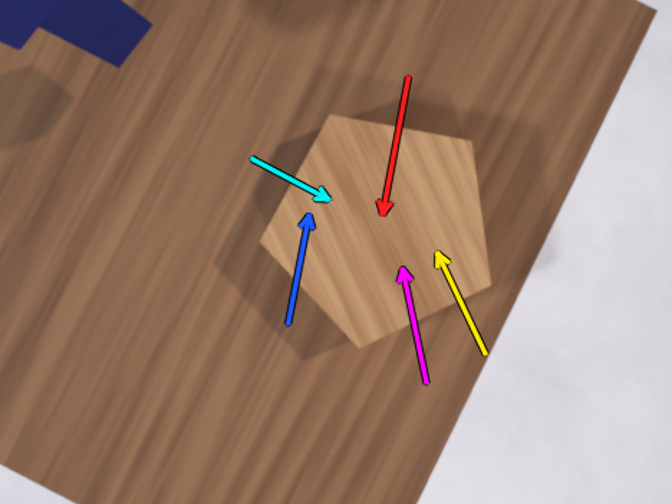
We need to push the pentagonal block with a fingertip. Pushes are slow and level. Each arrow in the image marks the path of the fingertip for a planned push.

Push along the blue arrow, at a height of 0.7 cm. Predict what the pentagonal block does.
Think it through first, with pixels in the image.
The push goes from (288, 323) to (309, 215).
In the image, it goes mostly up.
The center of mass is at (382, 224).
The push's line passes left of the center of mass.
Pushing up, left of the center of mass, turns it clockwise.
Answer: It slides, and turns clockwise by about 25° (seen from above).
